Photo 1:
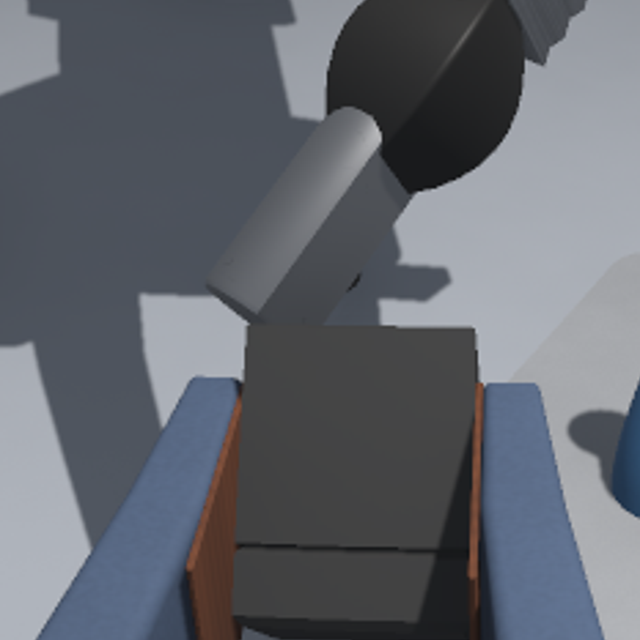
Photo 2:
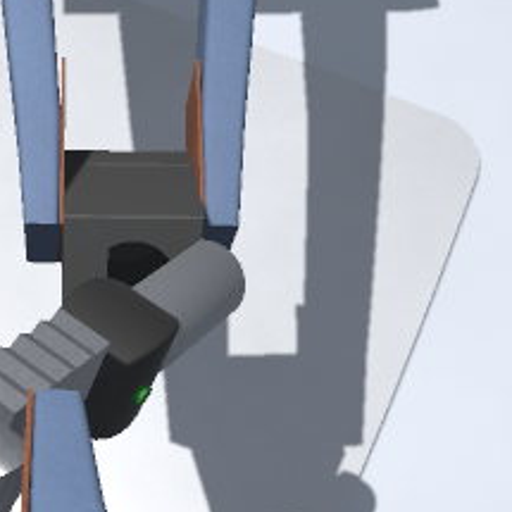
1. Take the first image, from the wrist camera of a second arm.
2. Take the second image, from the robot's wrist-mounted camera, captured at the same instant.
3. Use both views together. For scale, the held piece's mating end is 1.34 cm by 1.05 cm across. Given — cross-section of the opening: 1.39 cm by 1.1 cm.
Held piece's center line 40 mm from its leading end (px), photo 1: (462, 31)
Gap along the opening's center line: 2.8 mm

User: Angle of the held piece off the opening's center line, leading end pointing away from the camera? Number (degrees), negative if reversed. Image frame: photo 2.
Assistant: 9

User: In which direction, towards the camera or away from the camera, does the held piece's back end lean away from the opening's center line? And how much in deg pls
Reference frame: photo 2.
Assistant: Towards, 9°
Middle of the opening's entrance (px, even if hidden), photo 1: (370, 352)
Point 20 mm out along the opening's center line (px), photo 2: (137, 340)
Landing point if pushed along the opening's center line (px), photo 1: (252, 345)
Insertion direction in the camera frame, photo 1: [0.00, 0.88, -0.47]

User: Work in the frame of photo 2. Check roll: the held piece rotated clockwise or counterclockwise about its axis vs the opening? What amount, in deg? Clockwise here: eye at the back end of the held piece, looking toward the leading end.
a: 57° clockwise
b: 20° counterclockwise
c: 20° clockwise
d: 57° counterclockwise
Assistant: c

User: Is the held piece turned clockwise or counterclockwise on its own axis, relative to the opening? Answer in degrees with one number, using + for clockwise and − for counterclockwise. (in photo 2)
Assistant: 20
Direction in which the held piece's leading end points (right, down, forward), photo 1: [-0.54, 0.76, -0.37]
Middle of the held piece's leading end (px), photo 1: (253, 320)
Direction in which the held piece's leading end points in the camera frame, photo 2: [0.55, -0.22, 0.81]
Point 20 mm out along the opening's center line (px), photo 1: (376, 177)
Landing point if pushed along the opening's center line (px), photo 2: (207, 269)
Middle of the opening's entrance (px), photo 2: (132, 279)
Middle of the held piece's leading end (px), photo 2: (209, 277)

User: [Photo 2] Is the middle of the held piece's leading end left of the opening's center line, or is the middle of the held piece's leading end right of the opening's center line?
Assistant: Right

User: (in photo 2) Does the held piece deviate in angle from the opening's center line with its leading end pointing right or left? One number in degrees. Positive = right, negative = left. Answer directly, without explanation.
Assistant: 32

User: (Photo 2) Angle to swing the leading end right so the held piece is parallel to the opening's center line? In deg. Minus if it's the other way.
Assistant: -32
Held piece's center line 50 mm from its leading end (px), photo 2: (34, 408)

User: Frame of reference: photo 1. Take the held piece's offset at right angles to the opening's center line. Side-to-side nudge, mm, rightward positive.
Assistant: 12.4 mm

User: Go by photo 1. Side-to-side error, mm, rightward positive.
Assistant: -12.4 mm
